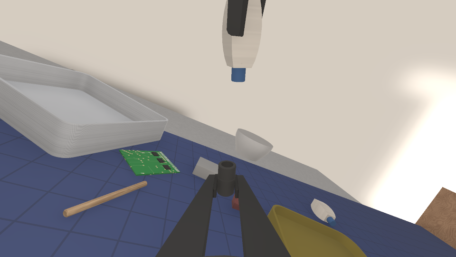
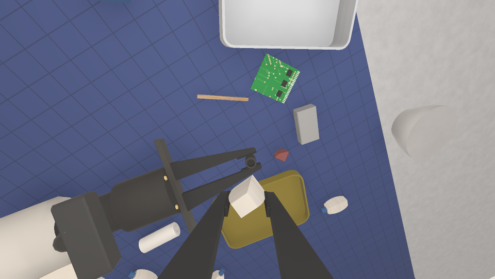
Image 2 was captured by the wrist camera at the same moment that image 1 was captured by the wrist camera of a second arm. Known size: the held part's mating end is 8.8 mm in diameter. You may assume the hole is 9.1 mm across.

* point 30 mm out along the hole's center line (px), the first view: [229, 125]
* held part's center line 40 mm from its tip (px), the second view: [245, 200]
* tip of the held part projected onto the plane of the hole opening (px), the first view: [231, 165]
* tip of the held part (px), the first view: [238, 80]
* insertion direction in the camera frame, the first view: [-0.06, 0.95, 0.30]
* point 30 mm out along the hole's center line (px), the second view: [251, 169]
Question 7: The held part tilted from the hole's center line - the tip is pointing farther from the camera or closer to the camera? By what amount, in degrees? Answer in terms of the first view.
farther, 6.2°
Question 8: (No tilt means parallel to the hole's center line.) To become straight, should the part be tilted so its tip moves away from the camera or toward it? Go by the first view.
It should be tilted so its tip moves toward the camera.
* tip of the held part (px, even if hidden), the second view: [251, 182]
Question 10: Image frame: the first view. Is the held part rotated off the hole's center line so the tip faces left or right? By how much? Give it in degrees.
right, 1.4°
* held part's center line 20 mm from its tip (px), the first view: [239, 46]
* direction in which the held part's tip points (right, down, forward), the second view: [0.11, -0.11, 0.99]
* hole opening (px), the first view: [227, 164]
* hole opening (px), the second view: [250, 163]
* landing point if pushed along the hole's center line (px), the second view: [250, 166]
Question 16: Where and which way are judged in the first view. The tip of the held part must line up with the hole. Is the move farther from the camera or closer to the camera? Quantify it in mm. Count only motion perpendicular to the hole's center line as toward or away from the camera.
farther, 1.4 mm
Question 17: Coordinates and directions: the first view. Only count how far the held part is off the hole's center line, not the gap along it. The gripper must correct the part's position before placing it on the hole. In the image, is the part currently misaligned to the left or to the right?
To the right
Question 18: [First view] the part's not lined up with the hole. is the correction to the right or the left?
to the left
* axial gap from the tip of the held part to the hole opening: 60.0 mm
